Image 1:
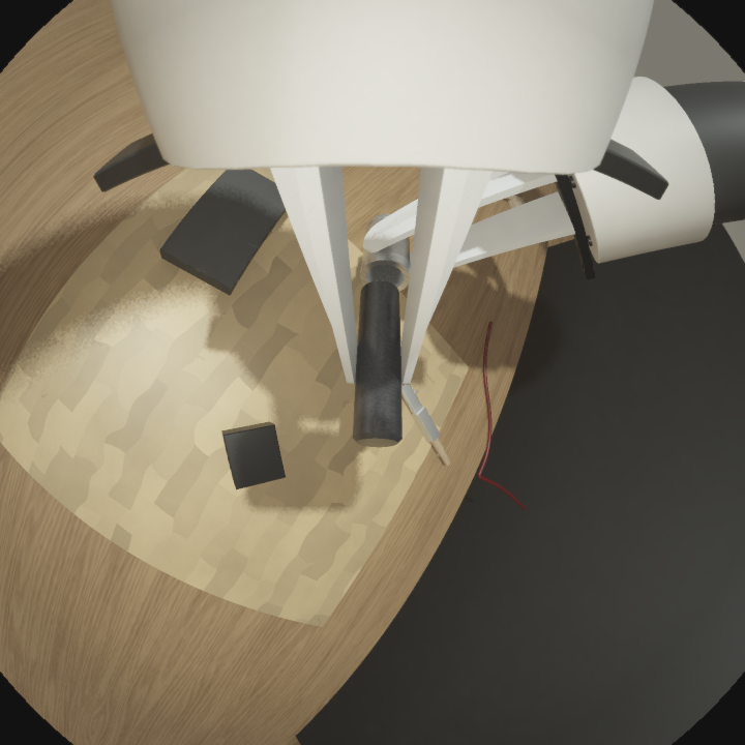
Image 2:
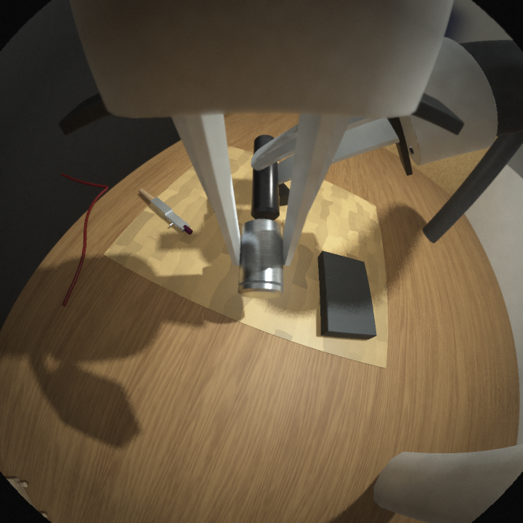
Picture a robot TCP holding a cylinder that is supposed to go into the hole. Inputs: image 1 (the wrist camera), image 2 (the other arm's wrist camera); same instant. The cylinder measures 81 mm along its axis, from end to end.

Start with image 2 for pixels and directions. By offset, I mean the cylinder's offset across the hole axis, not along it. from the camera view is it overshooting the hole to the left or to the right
to the right

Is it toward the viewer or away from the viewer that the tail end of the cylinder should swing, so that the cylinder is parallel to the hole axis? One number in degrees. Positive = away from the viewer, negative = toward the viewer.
+2.5

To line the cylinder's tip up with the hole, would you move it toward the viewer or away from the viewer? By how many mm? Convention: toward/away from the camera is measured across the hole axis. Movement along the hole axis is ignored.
toward, 1 mm
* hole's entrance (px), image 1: (385, 277)
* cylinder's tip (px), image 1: (380, 291)
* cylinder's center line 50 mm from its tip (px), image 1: (378, 375)
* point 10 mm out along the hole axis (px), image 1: (384, 291)
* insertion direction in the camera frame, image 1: [0.07, -0.90, 0.42]
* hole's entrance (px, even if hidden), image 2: (261, 229)
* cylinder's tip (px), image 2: (265, 216)
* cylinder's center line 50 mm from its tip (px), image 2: (265, 165)
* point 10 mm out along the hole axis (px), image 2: (262, 216)
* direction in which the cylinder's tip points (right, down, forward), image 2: [-0.01, 0.96, -0.28]
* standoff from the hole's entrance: 11 mm
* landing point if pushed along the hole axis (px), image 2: (265, 230)
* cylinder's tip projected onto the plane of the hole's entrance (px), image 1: (381, 276)
